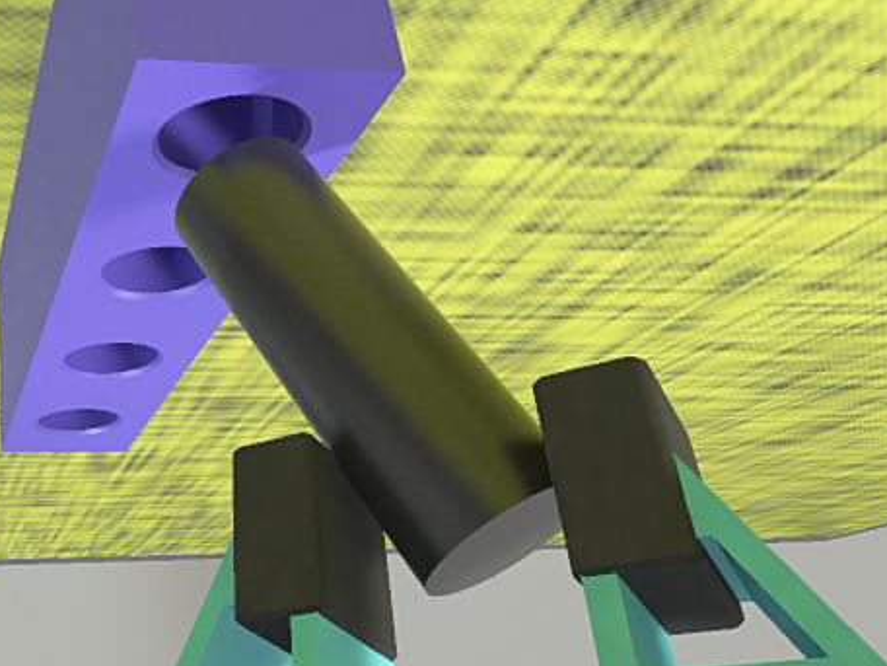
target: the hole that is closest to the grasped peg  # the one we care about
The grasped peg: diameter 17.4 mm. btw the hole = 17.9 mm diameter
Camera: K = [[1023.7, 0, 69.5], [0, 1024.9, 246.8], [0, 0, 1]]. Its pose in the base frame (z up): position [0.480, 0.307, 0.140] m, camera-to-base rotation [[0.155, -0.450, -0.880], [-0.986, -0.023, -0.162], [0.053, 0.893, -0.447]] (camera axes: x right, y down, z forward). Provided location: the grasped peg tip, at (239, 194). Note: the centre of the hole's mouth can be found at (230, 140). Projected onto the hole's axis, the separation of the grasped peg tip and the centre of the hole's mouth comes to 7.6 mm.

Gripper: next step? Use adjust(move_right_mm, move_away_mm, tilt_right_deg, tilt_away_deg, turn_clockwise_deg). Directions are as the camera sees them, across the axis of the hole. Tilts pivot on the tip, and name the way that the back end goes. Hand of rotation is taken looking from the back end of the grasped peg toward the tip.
adjust(-0.1, 0.0, -23, 11, 0)
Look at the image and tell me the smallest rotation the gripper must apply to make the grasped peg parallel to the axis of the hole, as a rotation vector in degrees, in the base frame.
[-18, -18, 0]
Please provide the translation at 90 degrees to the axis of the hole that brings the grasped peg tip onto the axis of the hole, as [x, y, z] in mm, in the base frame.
[-0.1, 0.0, 0.0]
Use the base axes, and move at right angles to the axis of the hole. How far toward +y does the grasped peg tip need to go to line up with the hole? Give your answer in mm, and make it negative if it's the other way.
0.0
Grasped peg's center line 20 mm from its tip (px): (332, 315)
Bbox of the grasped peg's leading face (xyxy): [174, 136, 302, 248]
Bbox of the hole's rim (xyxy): [158, 98, 304, 178]
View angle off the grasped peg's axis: 54°
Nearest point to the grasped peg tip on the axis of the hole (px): (238, 195)
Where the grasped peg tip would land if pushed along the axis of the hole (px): (231, 140)
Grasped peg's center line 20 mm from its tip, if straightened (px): (262, 352)
